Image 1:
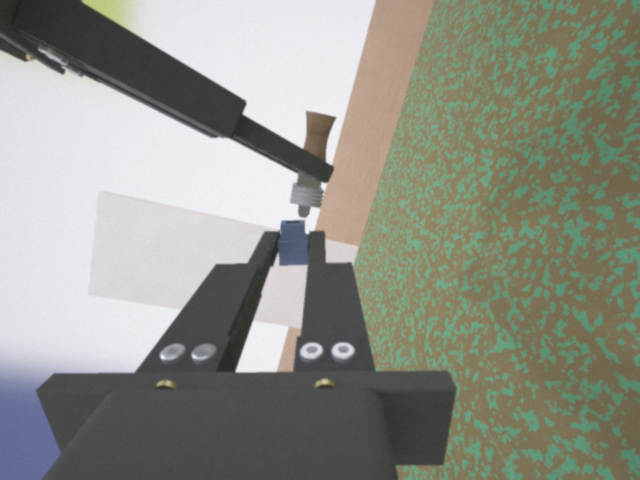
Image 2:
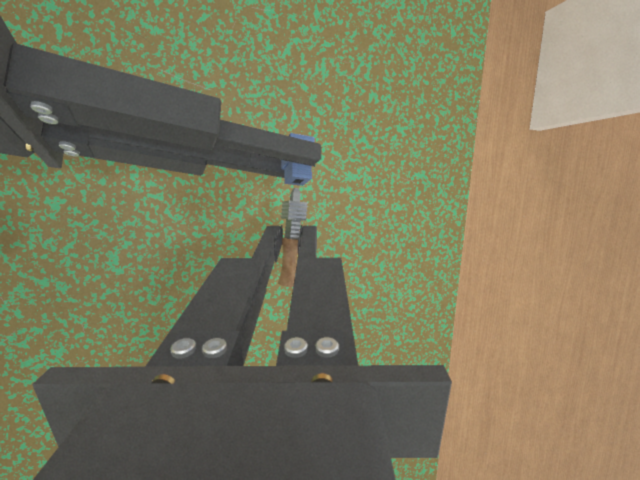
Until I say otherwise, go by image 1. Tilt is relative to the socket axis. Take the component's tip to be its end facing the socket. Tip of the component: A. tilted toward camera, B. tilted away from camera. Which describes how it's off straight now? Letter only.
B

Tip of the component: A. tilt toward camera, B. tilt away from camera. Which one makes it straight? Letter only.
A

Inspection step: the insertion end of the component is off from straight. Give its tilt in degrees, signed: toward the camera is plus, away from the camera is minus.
-2°

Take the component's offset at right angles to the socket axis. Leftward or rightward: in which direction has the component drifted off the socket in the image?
Rightward

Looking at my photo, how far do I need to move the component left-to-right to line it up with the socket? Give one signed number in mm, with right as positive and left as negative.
-6 mm

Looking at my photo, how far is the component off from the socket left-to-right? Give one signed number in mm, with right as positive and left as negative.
+6 mm

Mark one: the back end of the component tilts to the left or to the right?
right
